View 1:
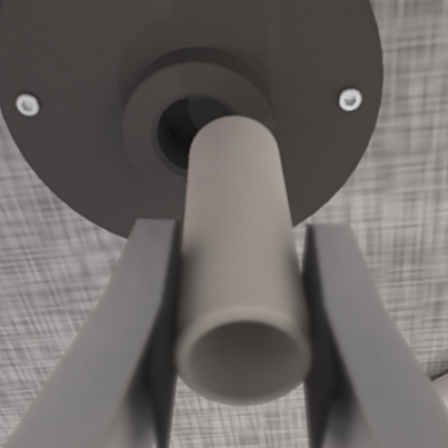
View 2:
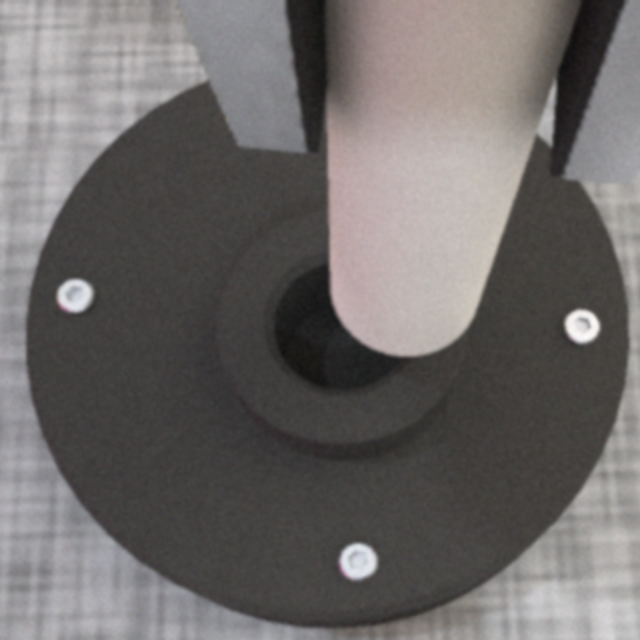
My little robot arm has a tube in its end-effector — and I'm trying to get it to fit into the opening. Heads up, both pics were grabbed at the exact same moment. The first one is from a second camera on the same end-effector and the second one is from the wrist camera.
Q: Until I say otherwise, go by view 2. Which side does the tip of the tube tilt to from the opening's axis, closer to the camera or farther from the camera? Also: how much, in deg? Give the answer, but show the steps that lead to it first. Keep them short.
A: Tip at (405, 286)
30 mm back along its center line: (428, 138)
If it were straight, that would be at (414, 144)
The difference has a component of 6.7 px farther from the camera
At about 9.73 px/mm, that's 6.7 / 9.73 = 0.7 mm
Its rear end leans asin(0.7 / 30) = 1° that way, so its tip points closer to the camera
So: 1° closer
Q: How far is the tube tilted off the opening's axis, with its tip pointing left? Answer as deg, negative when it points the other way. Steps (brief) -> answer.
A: Tip at (405, 286)
30 mm back along its center line: (428, 138)
If it were straight, that would be at (414, 144)
The difference has a component of 14.8 px right
At about 10.9 px/mm, that's 14.8 / 10.9 = 1.4 mm
Its rear end leans asin(1.4 / 30) = 3° that way, so its tip points left
So: 3
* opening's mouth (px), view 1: (198, 138)
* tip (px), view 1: (234, 158)
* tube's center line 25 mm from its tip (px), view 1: (237, 223)
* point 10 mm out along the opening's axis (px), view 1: (195, 160)
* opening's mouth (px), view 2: (342, 321)
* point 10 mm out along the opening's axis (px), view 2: (338, 289)
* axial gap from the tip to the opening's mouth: 10.7 mm
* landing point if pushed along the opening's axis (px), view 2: (403, 320)
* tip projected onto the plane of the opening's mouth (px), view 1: (235, 135)
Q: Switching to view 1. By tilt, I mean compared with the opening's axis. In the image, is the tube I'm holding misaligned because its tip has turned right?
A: No
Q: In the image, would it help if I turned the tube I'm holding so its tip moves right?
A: Yes
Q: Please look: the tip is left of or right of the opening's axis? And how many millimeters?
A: 8.1 mm right
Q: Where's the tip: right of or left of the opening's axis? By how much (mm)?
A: 8.1 mm right
